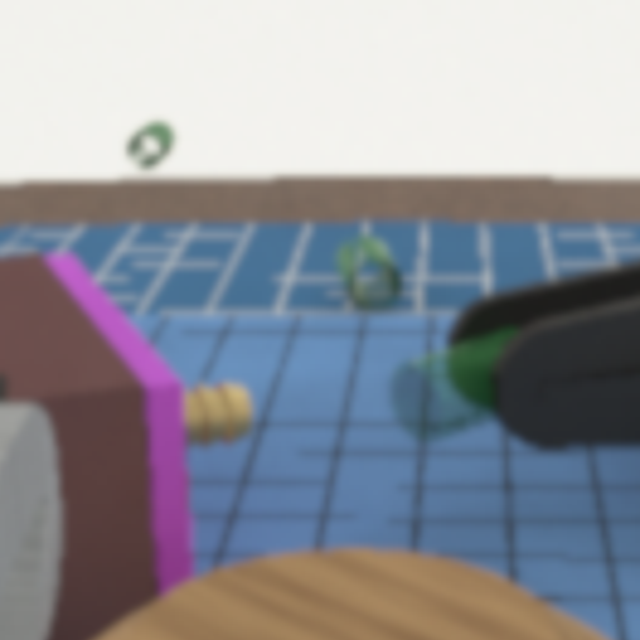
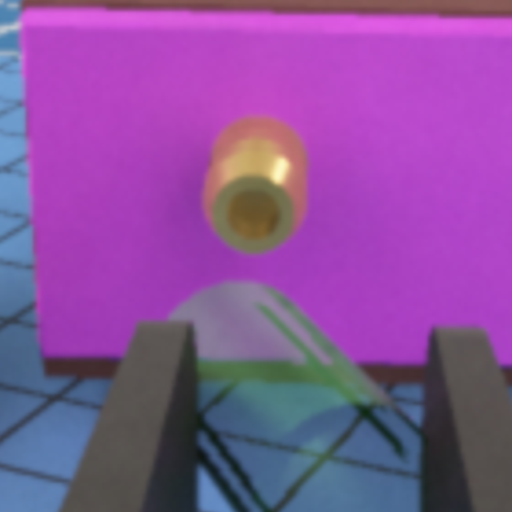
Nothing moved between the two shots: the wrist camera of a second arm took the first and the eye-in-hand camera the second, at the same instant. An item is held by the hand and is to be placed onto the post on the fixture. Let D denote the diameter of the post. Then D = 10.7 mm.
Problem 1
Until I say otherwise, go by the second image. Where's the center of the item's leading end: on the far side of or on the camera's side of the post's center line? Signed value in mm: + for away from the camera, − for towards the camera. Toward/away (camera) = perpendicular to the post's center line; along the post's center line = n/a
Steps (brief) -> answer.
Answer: The second image: leading end at (231,361), post at (253,214)
The first image: leading end at (416,402), post at (245,411)
Let g be the gap along the axis, d the offset away from the second image's camera, and s the offset to the right in the second image
s ≈ -0.5 mm
In the second image it looks 12.4 mm out along the axis: 0.33 g + 0.94 d = 12.4
In the first image it looks 29.6 mm out along the axis: 0.97 g - 0.06 d - 0.25 s = 29.6
Solving: g = 30.5 mm, d = 2.5 mm
So: 2.5
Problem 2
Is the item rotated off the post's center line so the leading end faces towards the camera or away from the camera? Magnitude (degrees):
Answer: Away, 4°
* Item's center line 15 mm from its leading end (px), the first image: (478,382)
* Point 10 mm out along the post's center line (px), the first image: (301,403)
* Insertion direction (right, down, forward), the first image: [-0.93, 0.14, -0.33]
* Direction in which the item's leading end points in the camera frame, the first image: [-0.74, 0.28, -0.61]
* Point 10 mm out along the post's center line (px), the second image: (249,250)
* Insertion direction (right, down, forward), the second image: [0.00, -0.47, 0.88]
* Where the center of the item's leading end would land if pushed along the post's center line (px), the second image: (246,235)
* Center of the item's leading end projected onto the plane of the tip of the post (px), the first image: (247,425)
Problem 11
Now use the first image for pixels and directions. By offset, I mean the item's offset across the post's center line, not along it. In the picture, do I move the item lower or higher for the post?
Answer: Move it higher in the picture.
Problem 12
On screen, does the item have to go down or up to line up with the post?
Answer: Up
